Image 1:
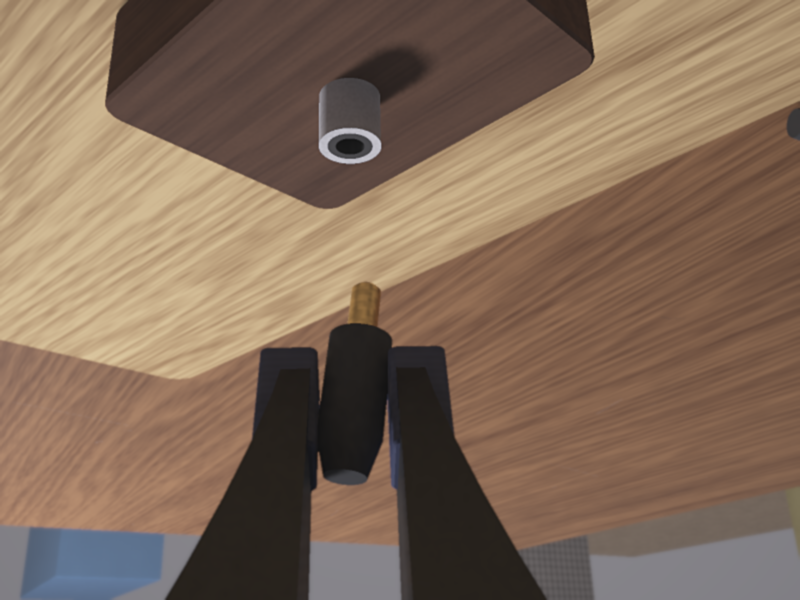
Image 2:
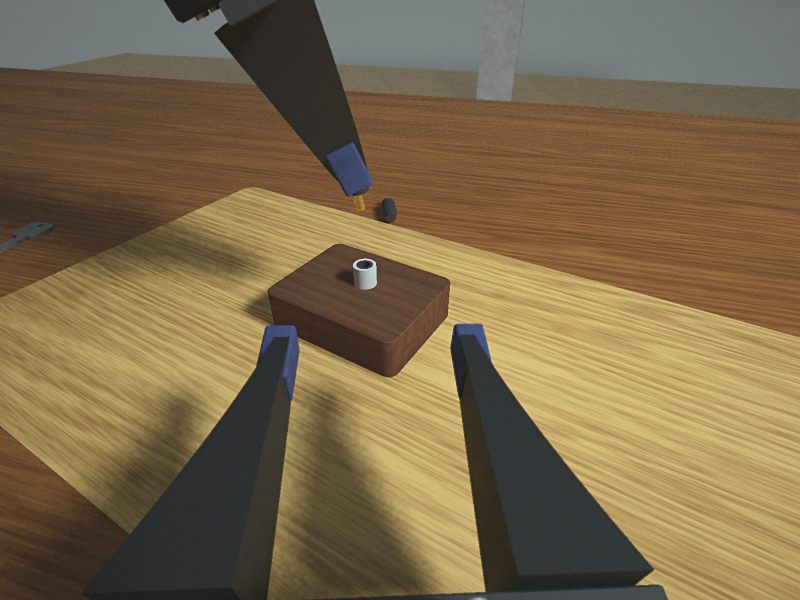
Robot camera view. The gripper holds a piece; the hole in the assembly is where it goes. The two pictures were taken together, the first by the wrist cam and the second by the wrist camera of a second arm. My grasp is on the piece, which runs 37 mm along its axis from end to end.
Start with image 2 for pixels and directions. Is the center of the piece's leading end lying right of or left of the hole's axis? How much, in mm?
0 mm

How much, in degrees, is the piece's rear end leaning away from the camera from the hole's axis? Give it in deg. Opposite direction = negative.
-7.2

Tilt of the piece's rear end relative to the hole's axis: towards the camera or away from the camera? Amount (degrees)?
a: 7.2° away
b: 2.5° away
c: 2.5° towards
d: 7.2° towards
d

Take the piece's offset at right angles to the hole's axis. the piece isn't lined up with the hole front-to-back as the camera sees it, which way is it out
back, away from the camera

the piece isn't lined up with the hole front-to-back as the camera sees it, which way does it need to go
forward, toward the camera

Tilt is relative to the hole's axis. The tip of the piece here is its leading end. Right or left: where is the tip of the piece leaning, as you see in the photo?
right
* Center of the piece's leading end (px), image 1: x=366, y=287
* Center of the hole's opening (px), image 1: x=350, y=146
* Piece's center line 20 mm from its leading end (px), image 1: x=355, y=384
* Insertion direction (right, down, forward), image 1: [-0.03, -0.91, 0.40]
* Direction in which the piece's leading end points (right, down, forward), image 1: [0.08, -0.85, 0.52]
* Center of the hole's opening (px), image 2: x=364, y=264
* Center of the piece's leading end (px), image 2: x=361, y=208
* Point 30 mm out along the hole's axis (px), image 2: x=361, y=213
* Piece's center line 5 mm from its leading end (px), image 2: x=359, y=200
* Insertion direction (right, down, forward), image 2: [0.00, 0.81, 0.59]
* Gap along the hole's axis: 31 mm
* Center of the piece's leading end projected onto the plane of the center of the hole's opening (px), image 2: x=363, y=261
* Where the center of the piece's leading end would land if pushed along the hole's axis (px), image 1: x=364, y=146

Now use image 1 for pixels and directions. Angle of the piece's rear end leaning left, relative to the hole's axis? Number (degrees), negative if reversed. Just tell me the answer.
+6.4

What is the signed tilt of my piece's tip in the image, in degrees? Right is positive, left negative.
6.4°

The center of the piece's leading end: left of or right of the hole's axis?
Right

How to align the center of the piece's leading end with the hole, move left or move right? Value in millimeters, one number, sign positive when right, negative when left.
-3
